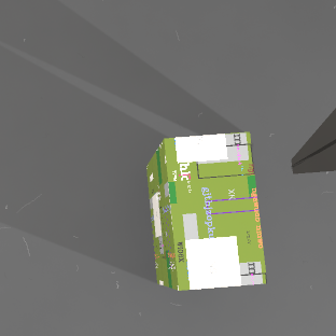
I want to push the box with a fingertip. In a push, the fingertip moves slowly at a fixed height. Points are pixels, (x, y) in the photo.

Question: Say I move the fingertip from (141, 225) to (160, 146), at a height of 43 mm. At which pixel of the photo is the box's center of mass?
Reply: (198, 216)

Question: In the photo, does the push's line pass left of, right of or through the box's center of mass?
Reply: Left of it

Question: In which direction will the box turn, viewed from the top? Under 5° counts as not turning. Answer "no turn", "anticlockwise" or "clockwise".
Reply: clockwise
